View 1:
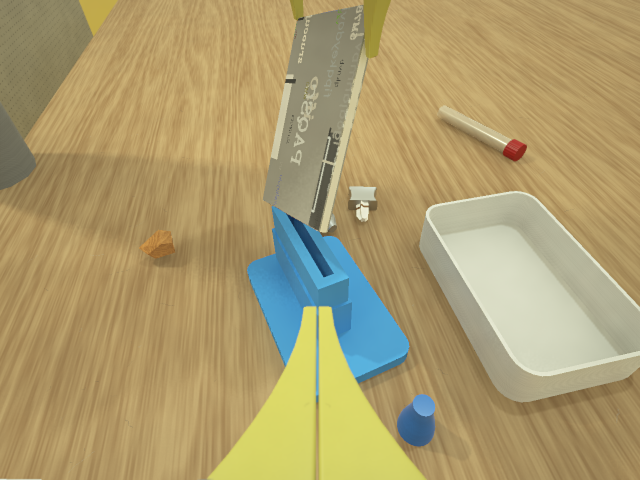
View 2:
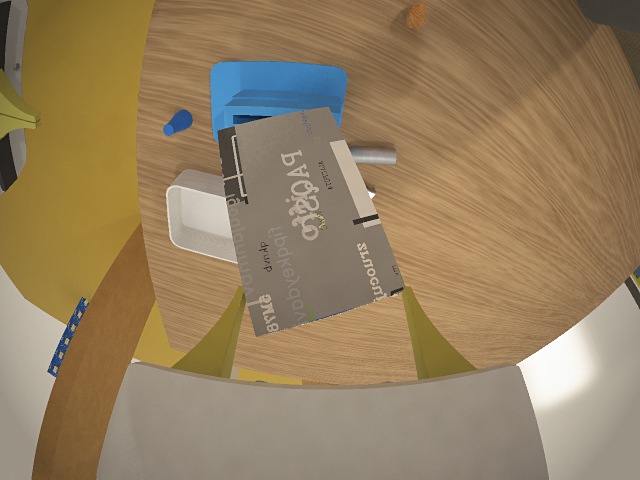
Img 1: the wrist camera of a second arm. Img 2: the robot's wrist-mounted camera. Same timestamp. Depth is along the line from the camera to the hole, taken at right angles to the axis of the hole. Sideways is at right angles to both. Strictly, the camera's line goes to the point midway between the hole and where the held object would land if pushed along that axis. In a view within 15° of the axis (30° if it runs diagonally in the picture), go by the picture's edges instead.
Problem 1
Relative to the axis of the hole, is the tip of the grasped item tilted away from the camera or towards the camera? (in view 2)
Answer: towards
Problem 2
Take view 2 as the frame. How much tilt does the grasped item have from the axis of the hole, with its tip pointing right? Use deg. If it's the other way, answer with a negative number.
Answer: -31
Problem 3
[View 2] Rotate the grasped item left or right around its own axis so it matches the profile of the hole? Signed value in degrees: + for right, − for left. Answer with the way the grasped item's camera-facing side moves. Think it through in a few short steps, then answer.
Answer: Across its tip, its midline runs from (218, 133) to (327, 109)
Matched to the hole, that would run from (217, 128) to (326, 114)
So it's rolled about 7° left
=> 7
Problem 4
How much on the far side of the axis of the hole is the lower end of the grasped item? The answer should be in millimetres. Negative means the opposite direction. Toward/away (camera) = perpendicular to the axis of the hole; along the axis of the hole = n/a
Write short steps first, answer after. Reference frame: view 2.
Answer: View 2: tip at (273, 119), hole at (279, 121)
View 1: tip at (291, 214), hole at (306, 238)
Let g be the gap along the axis, d the offset away from view 2's camera, and s the offset to the right in view 2
s ≈ -4.0 mm
In view 2 it looks 0.8 mm out along the axis: 0.32 g + 0.95 d + 0.03 s = 0.8
In view 1 it looks 16.0 mm out along the axis: 0.7 g - 0.09 d + 0.71 s = 16.0
Solving: g = 25.9 mm, d = -7.8 mm
=> -7.8
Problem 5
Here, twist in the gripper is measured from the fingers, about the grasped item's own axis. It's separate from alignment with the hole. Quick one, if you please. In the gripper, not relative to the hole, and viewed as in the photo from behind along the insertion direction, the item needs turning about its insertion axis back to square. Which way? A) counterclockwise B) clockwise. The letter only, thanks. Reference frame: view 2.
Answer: A
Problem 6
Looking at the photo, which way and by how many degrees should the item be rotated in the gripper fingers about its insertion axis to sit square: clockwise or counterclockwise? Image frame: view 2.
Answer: counterclockwise, 5°
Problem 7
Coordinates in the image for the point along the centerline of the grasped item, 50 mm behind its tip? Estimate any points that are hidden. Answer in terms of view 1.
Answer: (308, 135)
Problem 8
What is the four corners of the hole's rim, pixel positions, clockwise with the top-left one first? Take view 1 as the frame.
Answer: (283, 209), (292, 206), (334, 273), (323, 277)
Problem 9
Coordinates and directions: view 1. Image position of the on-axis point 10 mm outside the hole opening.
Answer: (305, 228)
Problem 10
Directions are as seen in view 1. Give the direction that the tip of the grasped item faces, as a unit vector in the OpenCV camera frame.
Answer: [-0.21, 0.95, 0.24]
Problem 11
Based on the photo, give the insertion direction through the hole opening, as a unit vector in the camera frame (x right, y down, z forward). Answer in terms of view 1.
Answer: [0.04, 0.71, 0.71]
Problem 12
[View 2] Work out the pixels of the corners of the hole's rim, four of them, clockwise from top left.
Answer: (232, 114), (329, 121), (328, 130), (233, 123)
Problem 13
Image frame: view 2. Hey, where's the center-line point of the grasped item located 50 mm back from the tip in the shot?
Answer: (293, 183)
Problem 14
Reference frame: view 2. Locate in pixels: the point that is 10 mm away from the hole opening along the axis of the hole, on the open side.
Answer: (277, 125)
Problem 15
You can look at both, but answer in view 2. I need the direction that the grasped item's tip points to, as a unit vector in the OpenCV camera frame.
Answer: [-0.29, -0.91, 0.30]
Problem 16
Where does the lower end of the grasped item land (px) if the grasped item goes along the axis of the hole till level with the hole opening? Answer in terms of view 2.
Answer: (280, 109)
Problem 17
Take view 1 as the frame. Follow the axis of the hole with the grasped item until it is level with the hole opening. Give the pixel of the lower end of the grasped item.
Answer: (294, 242)
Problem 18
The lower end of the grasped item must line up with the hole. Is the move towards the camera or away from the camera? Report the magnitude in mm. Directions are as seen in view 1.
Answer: away, 2.8 mm
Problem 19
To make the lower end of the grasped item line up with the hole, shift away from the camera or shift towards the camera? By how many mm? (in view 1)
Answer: away, 2.8 mm
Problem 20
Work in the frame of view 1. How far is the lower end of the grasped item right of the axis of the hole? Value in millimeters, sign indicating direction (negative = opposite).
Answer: -8.4
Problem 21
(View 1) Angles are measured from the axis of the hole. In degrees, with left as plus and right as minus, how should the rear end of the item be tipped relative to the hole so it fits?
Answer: +17°
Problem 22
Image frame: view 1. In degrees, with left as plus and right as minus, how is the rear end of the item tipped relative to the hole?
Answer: -17°
